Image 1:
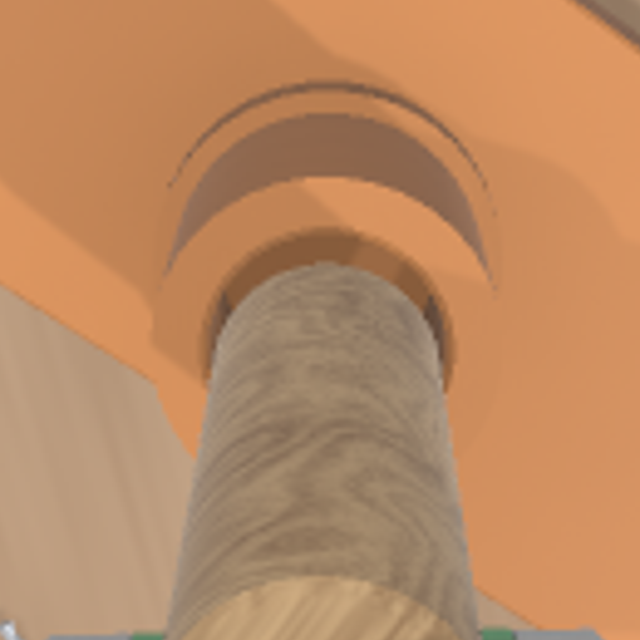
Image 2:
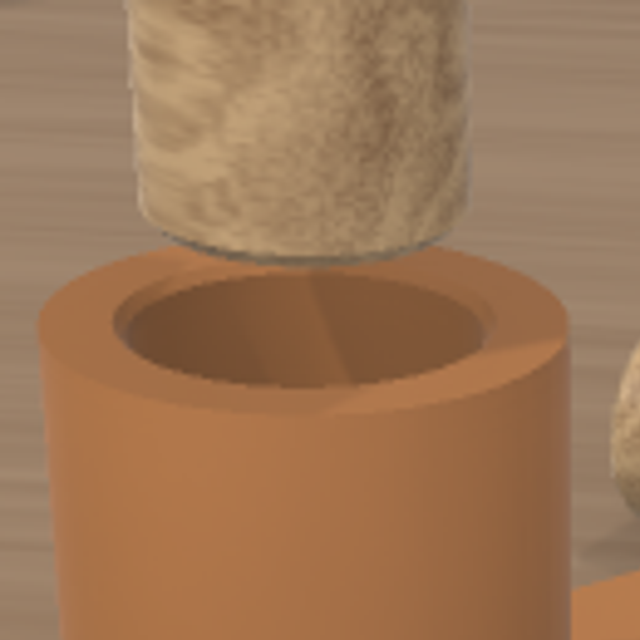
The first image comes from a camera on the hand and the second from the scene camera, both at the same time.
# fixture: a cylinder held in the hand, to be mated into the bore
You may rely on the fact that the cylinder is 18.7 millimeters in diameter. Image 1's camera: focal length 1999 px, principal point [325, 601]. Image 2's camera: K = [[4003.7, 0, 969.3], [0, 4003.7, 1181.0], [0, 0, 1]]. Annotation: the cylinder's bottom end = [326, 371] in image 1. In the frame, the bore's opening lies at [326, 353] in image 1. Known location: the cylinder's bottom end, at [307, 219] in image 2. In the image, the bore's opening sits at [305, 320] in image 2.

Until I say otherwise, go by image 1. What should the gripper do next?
It's lined up and straight, so push it straight in.
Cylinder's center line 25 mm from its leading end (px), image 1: [325, 480]
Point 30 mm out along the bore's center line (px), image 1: [325, 479]
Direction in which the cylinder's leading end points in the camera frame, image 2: [-0.05, 0.85, 0.52]
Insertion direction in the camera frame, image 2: [-0.05, 0.85, 0.52]
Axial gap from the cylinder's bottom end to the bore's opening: 6.0 mm
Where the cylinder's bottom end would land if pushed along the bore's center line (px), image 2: [311, 320]
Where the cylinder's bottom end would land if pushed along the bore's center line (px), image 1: [326, 349]
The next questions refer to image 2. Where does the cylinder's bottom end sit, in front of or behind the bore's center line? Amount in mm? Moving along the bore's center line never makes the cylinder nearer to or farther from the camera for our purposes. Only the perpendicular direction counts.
0.1 mm in front
